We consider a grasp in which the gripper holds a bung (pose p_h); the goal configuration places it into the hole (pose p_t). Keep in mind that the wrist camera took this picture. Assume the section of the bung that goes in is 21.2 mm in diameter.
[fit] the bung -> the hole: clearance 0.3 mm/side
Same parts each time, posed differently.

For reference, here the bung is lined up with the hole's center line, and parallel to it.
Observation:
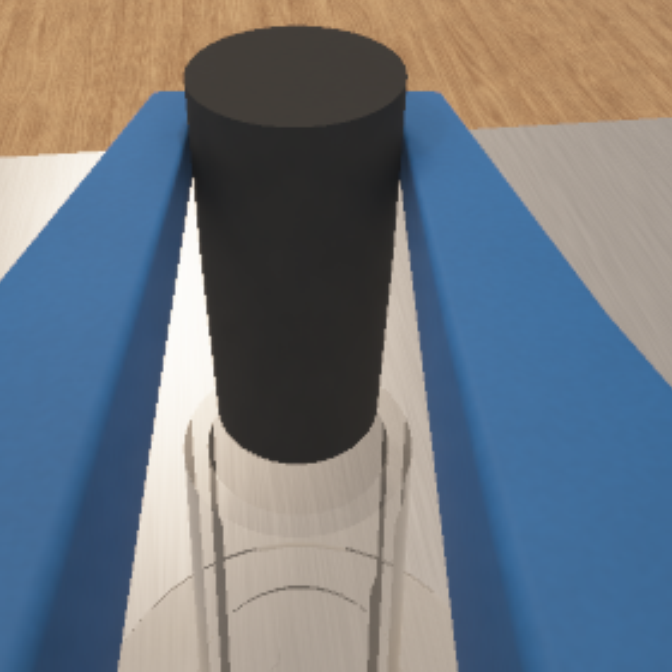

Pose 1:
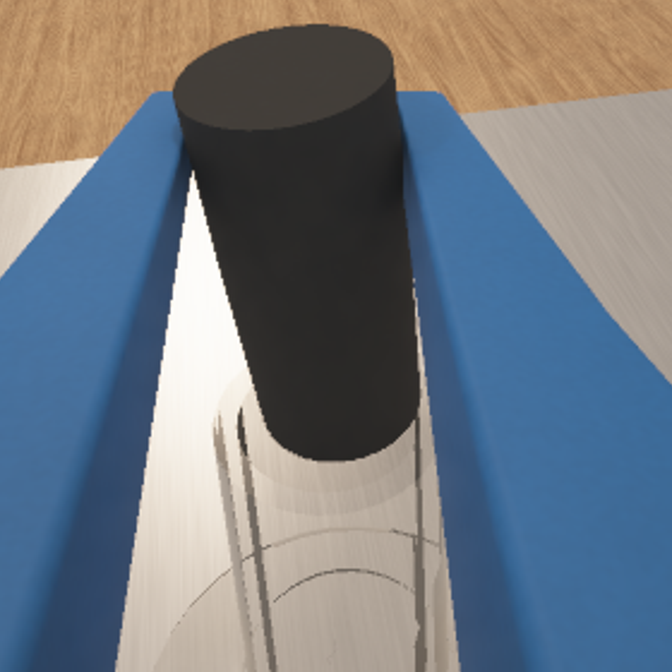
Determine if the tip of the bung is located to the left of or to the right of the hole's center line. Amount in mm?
1.7 mm right
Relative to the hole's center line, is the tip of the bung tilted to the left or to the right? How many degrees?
5° right
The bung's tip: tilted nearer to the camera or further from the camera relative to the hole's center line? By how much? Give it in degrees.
0°
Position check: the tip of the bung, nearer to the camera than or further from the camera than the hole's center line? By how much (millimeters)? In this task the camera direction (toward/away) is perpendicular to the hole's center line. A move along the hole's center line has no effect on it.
0.5 mm further
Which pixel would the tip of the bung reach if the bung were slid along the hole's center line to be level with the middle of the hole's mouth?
[342, 412]
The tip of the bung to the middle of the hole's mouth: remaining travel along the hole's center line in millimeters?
2.3 mm

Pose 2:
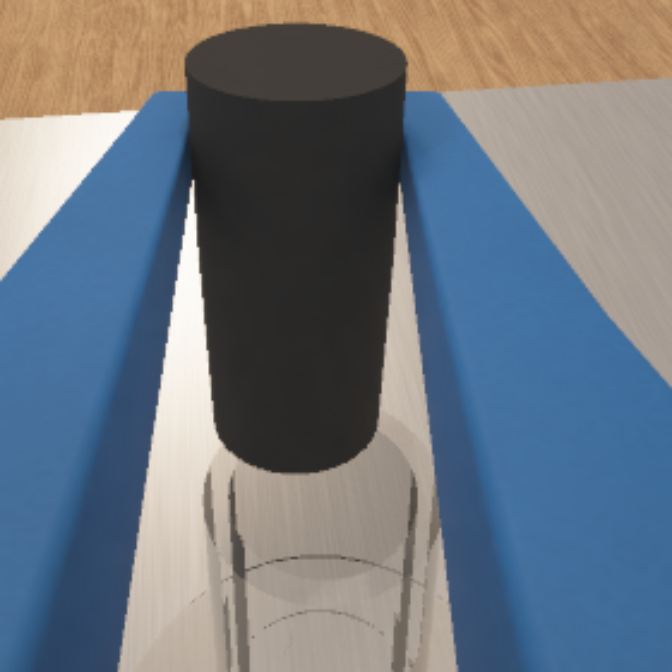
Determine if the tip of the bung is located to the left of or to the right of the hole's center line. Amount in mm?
3.1 mm left
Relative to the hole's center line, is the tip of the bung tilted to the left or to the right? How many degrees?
0°
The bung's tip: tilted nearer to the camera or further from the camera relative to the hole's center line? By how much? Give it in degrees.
9° nearer
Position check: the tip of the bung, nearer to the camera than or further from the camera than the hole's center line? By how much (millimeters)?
4.3 mm further
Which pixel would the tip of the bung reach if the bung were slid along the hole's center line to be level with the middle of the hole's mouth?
[296, 458]
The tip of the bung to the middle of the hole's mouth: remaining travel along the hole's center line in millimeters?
7.6 mm

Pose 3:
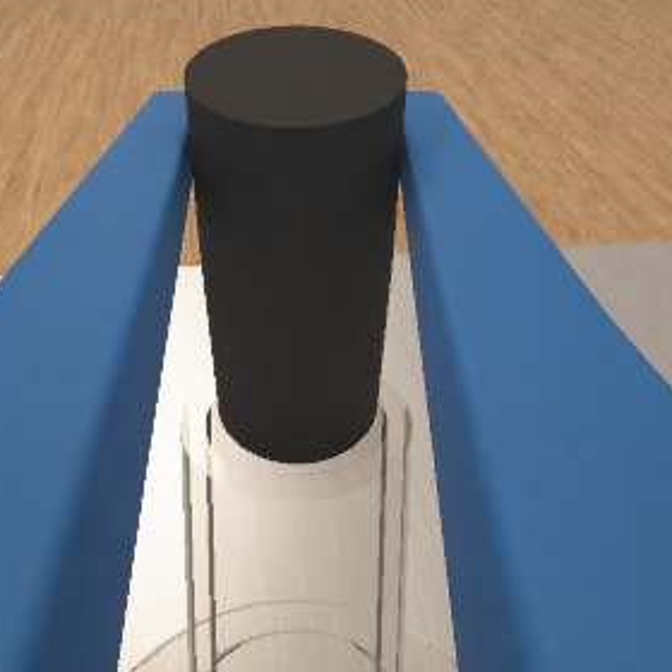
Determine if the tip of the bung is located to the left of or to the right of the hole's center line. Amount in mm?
0.2 mm right
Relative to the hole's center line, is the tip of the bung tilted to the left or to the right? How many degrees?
0°
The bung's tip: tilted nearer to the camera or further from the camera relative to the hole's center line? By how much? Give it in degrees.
10° further
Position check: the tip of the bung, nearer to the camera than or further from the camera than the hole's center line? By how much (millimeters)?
0.0 mm
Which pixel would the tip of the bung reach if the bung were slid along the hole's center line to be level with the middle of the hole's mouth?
[297, 419]
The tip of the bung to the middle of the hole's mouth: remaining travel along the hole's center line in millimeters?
2.7 mm

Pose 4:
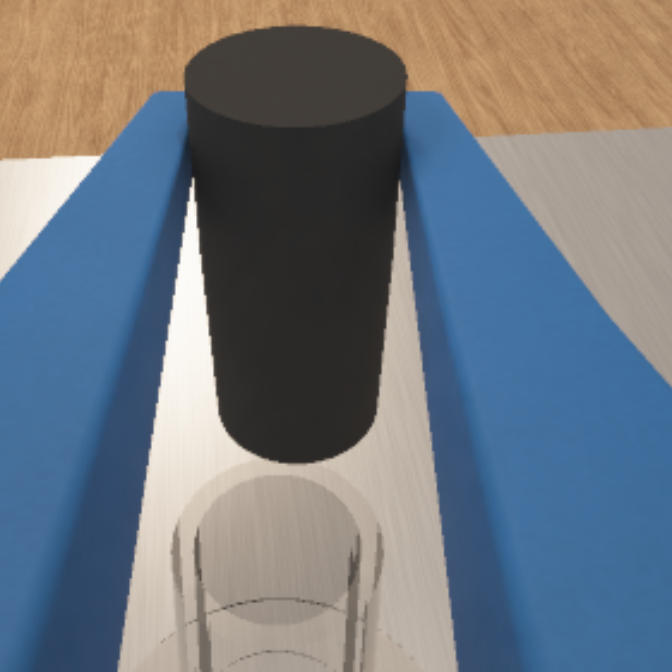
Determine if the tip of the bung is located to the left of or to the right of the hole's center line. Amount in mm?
2.3 mm right
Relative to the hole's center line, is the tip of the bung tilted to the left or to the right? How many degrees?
1° right
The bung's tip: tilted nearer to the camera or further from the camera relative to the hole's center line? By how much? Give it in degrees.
2° nearer
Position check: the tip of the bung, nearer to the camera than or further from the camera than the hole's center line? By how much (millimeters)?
0.2 mm further
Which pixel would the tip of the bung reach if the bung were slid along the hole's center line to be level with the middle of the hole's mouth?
[295, 543]
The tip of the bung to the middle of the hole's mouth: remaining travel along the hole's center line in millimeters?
25.8 mm

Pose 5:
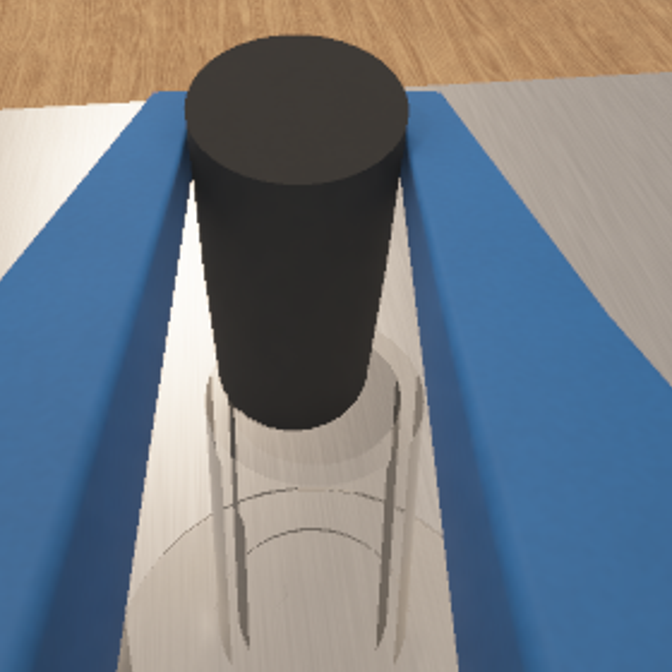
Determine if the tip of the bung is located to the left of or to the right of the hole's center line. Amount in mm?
2.7 mm left
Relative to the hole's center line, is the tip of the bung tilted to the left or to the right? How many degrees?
1° left
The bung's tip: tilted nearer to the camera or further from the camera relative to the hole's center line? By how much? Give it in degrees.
10° further
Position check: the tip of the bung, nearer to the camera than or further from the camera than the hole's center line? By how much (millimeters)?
2.0 mm further
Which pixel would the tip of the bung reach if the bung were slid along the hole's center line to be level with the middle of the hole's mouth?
[293, 380]
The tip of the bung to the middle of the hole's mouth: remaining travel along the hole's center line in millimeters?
3.3 mm

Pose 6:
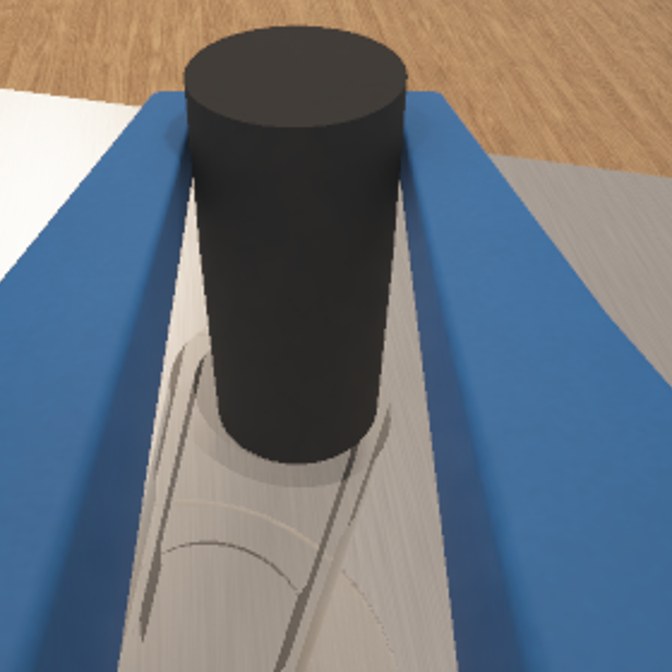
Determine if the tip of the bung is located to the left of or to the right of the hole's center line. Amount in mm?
2.1 mm right
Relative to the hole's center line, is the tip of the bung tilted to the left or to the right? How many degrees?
12° right
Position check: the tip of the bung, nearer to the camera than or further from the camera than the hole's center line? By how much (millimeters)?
2.9 mm nearer
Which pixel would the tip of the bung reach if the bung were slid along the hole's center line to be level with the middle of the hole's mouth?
[293, 415]
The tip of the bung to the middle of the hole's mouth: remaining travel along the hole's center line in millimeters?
2.5 mm

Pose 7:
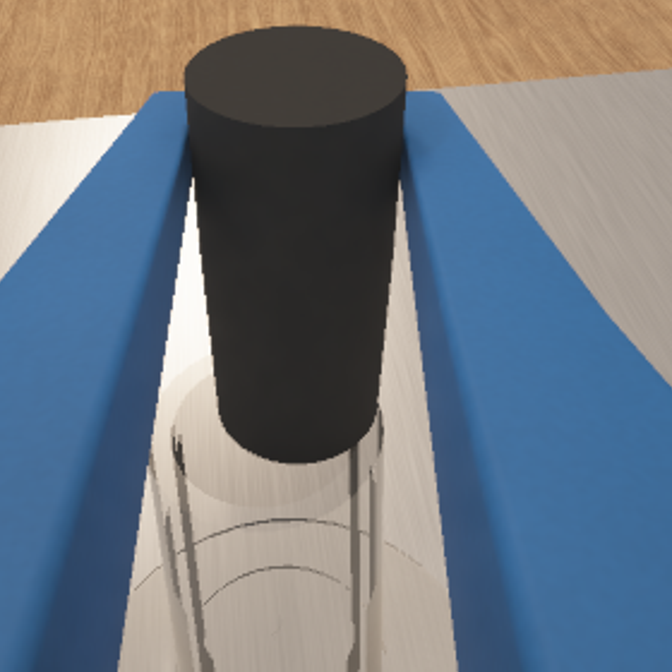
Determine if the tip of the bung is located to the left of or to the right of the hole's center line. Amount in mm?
4.0 mm right
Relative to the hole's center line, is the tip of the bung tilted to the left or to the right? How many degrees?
2° left
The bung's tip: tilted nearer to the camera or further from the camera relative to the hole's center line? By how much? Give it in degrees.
2° nearer
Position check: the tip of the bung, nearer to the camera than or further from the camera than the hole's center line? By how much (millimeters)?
2.9 mm further
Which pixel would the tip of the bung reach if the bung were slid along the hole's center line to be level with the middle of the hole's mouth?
[297, 404]
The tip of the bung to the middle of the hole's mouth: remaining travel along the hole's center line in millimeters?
0.6 mm
